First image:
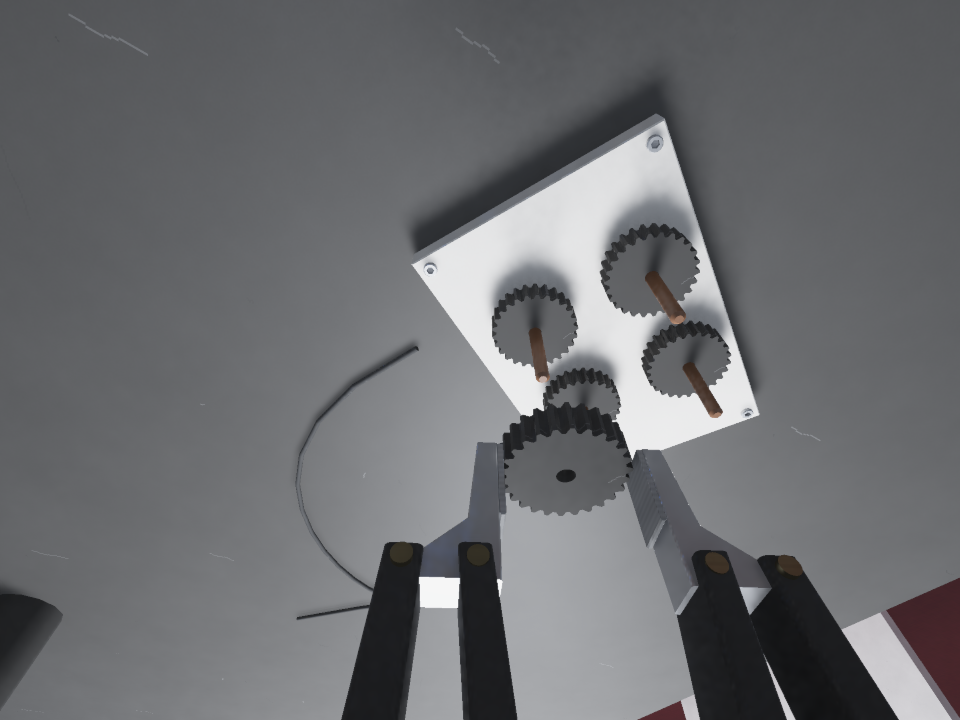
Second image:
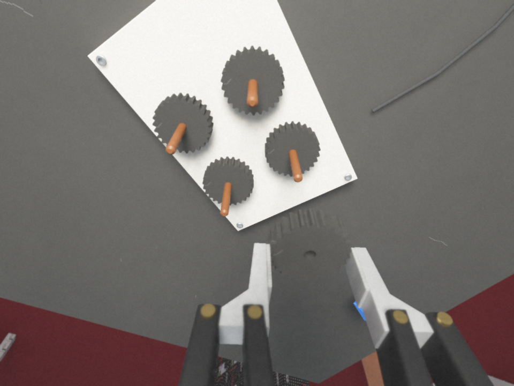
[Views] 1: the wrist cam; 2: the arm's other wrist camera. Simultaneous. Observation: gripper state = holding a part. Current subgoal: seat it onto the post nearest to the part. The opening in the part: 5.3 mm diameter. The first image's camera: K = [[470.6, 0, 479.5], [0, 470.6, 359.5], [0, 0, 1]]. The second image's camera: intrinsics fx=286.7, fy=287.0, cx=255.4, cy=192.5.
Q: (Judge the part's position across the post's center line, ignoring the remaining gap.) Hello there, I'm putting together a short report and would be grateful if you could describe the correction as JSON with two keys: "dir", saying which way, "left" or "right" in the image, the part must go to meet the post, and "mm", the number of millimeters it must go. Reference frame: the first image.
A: {"dir": "left", "mm": 1.7}

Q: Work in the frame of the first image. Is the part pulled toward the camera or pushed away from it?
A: pulled
